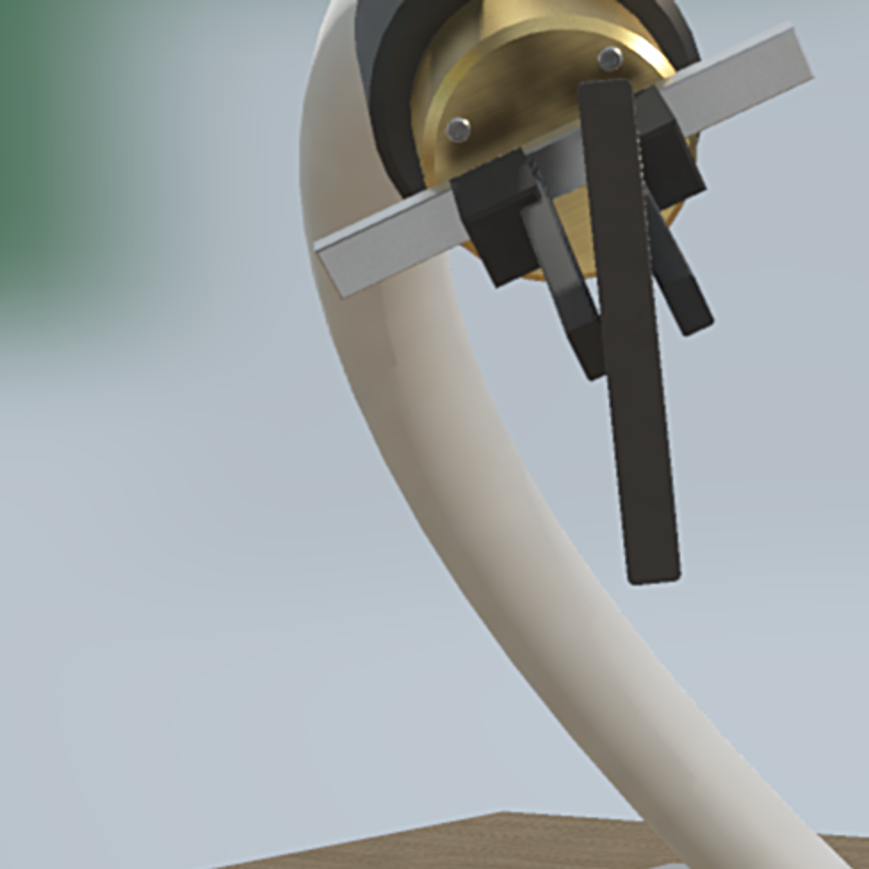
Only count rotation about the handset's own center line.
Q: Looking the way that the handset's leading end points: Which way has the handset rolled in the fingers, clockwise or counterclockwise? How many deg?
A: Counterclockwise, 20°

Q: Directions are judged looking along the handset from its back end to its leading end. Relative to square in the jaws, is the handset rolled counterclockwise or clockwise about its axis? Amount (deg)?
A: Counterclockwise, 20°
